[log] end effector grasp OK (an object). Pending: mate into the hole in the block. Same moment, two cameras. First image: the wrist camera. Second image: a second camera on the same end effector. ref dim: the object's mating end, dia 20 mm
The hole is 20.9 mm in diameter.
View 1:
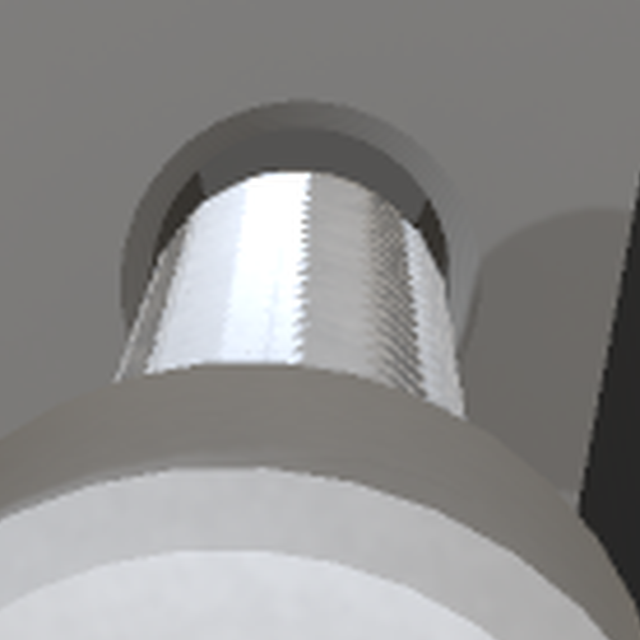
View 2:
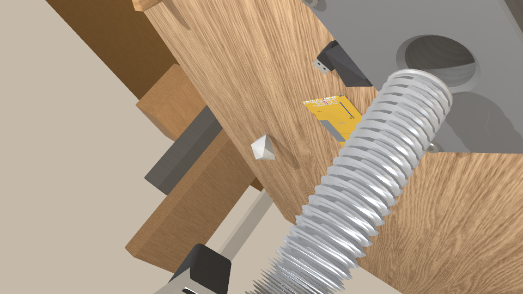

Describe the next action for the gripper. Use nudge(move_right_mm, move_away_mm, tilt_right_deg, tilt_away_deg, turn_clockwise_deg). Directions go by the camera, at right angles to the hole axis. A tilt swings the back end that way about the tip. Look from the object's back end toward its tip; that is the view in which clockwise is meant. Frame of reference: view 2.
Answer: nudge(0.1, -0.2, 0, 0, 0)

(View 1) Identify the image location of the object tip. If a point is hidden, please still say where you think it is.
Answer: (294, 318)

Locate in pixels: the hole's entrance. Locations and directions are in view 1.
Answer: (299, 286)

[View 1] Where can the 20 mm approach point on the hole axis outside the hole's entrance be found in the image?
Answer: (291, 345)

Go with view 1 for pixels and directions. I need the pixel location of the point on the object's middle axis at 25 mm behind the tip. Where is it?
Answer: (285, 403)

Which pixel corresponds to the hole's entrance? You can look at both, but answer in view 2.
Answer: (435, 67)

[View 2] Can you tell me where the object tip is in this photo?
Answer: (419, 91)

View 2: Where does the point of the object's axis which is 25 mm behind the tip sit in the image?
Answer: (378, 156)

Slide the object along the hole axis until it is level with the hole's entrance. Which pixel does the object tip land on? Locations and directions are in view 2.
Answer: (434, 67)

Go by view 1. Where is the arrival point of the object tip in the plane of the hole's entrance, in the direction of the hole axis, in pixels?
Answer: (298, 289)
